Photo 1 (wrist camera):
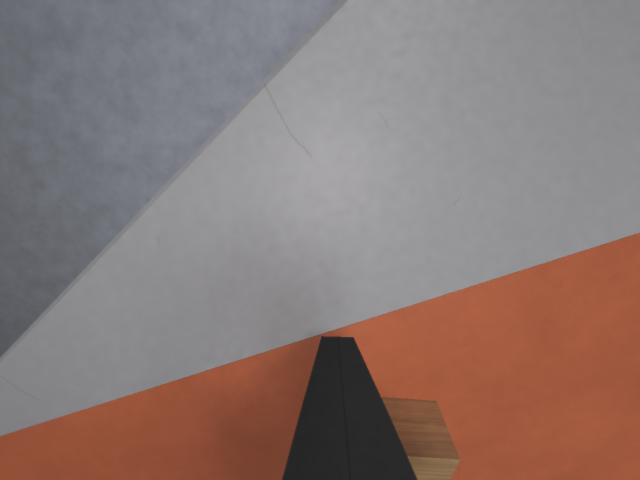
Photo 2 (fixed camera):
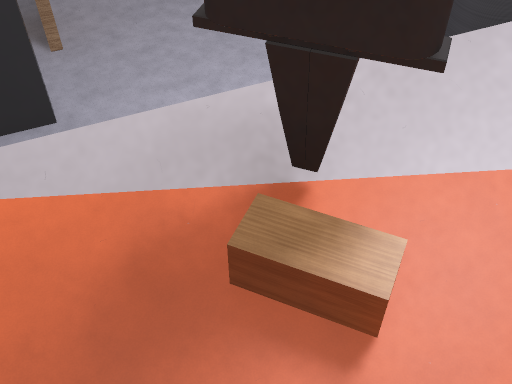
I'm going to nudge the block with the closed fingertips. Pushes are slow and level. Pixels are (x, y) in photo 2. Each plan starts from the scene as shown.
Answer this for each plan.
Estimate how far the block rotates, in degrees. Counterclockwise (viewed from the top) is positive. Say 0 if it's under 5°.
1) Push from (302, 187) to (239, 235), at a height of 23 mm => 34
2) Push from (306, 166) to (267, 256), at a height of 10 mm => 30
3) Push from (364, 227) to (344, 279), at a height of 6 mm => -17
